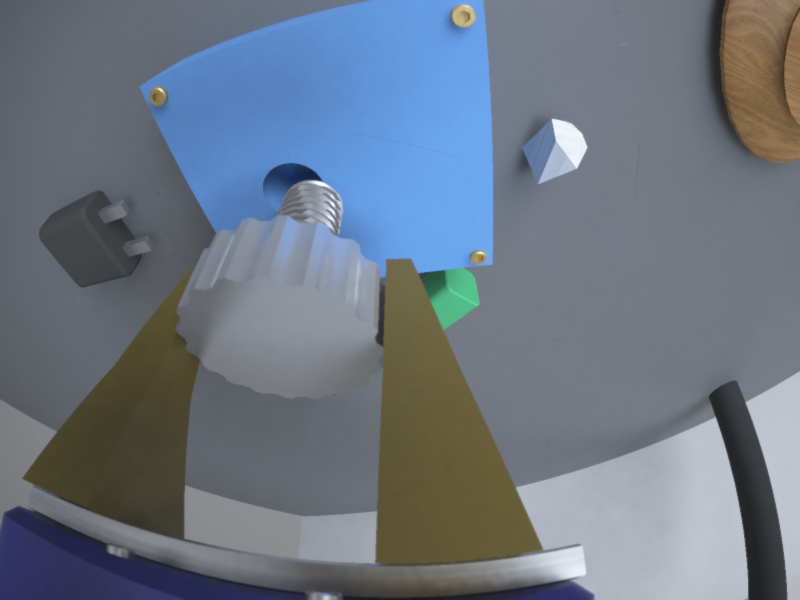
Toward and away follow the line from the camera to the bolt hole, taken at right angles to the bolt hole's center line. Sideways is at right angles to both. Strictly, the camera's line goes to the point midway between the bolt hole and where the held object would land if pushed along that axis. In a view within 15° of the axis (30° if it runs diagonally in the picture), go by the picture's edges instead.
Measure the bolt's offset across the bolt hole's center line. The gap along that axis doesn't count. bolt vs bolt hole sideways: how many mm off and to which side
7.3 mm, right
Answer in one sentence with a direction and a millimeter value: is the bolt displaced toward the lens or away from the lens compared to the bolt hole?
It is displaced 1.9 mm away from the lens.
